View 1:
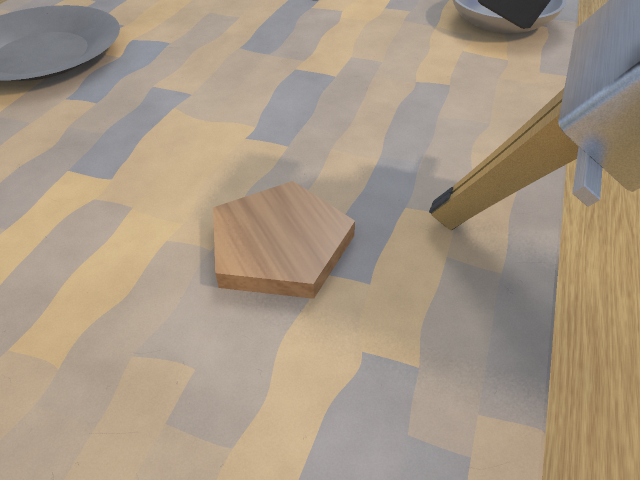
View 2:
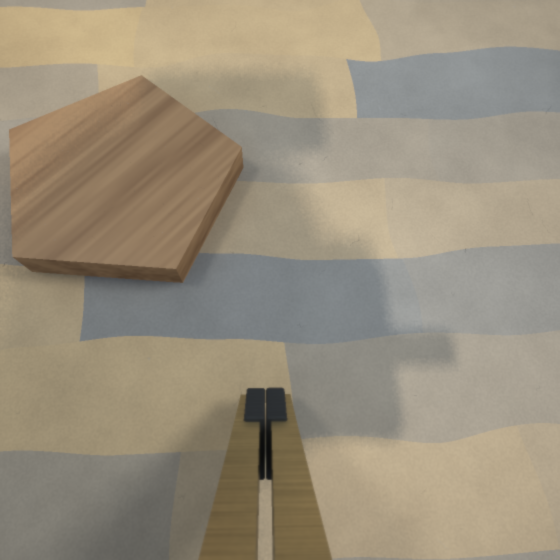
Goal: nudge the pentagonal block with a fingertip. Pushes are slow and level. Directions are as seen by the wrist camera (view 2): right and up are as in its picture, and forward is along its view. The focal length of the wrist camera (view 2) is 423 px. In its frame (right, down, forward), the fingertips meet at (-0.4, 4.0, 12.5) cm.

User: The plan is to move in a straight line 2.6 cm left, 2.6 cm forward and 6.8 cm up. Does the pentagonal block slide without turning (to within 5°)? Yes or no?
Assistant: No
